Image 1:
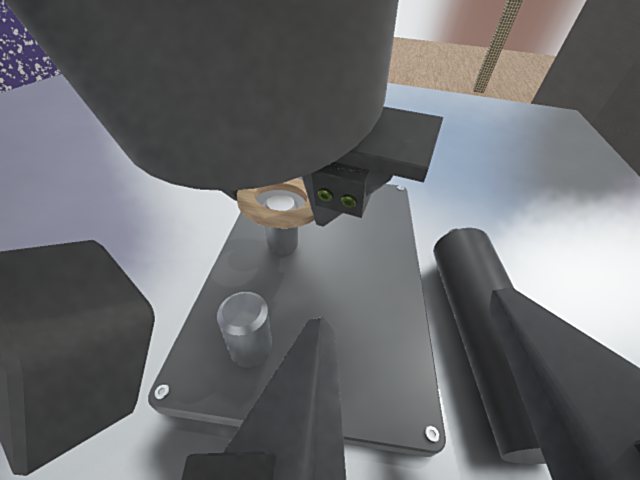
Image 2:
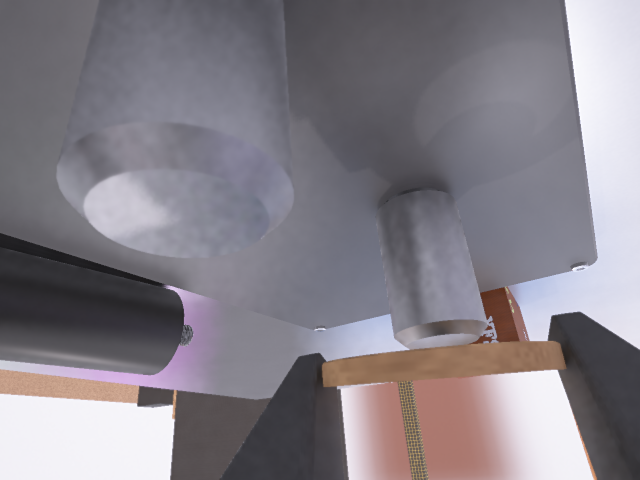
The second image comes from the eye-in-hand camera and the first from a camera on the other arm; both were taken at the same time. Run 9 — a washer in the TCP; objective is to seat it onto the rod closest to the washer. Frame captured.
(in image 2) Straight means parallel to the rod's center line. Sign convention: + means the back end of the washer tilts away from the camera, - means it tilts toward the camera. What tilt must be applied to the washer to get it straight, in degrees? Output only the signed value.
-6.8
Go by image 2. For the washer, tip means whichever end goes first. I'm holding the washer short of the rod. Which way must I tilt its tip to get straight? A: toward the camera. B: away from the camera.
B
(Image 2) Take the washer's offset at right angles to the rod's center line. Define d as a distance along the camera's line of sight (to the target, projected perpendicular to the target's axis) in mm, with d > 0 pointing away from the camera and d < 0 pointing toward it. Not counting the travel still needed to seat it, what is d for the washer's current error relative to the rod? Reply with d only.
-3.2
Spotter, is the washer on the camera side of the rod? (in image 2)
Yes
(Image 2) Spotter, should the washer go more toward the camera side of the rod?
No
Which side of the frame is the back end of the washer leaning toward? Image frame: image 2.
Left
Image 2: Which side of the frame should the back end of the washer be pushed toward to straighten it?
Right
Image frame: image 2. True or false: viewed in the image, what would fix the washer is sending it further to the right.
True
